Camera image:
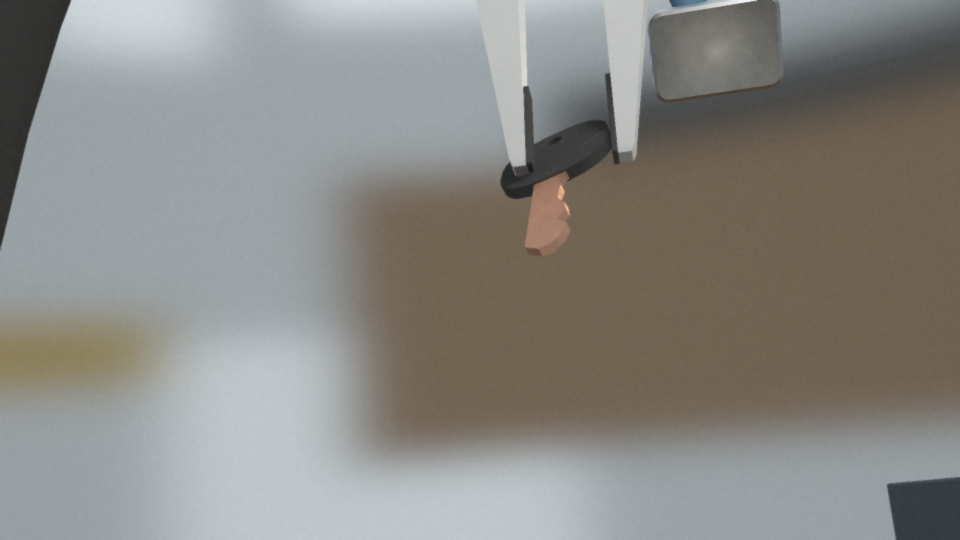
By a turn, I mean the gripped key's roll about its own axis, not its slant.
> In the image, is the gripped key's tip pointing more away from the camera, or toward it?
toward
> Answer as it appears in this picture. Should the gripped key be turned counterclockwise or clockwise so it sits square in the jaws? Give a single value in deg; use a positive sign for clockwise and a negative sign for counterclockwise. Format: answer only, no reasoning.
17
